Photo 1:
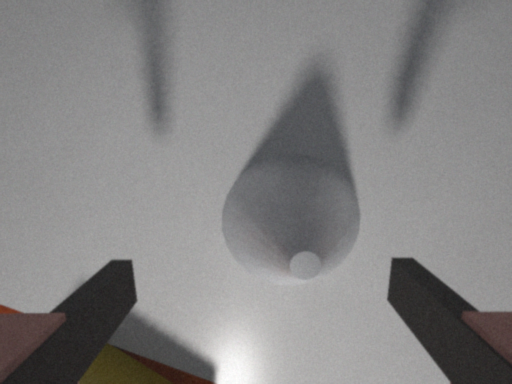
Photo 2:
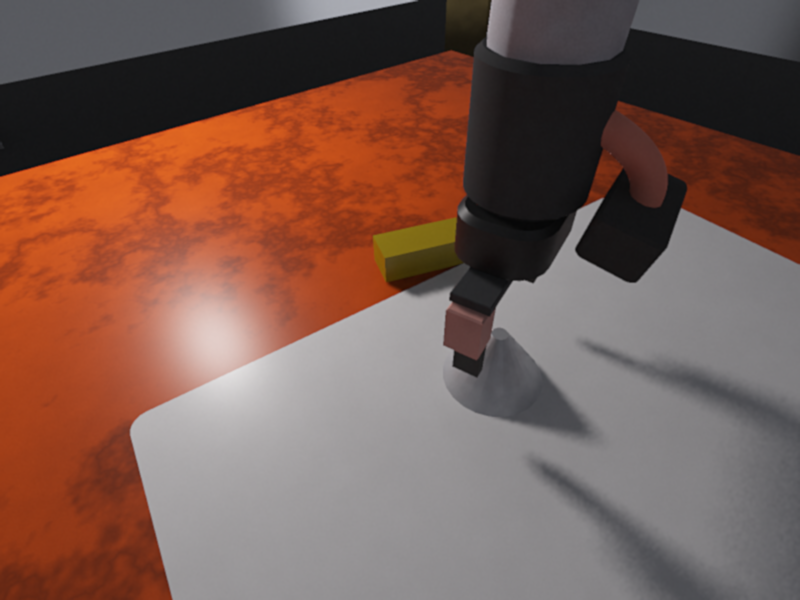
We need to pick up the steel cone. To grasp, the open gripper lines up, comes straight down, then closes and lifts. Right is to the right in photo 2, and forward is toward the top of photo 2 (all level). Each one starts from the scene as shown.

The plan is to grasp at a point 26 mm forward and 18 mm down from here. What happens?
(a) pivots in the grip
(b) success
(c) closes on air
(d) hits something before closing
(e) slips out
d

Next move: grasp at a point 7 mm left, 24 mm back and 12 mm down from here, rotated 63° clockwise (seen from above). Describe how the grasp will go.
It slips out of the fingers as they lift.

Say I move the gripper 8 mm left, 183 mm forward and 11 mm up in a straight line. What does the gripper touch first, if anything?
Nothing

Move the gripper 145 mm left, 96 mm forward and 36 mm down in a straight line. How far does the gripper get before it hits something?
About 79 mm
